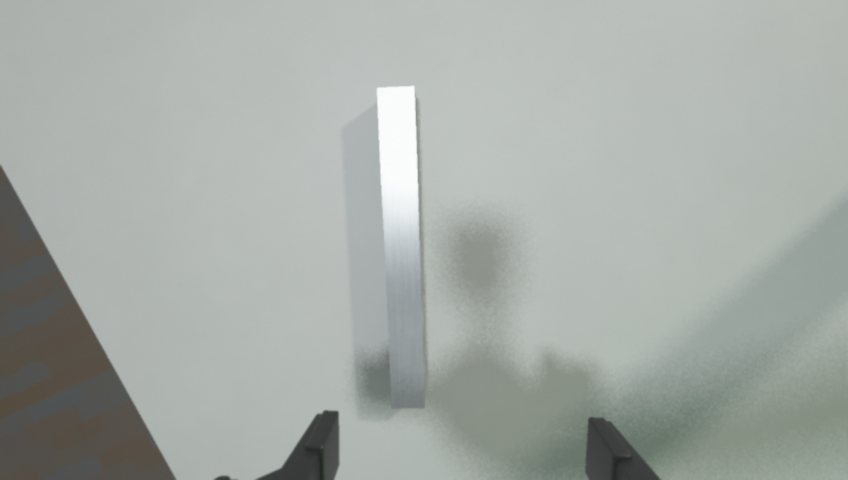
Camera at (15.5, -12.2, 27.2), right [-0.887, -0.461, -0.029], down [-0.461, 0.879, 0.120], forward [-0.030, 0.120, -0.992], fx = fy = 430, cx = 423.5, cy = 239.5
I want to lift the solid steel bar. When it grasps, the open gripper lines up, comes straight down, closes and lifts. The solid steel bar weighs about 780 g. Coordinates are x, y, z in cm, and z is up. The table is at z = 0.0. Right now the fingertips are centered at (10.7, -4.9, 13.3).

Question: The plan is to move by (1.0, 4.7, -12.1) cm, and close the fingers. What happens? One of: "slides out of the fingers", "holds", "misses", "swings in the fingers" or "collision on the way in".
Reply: swings in the fingers
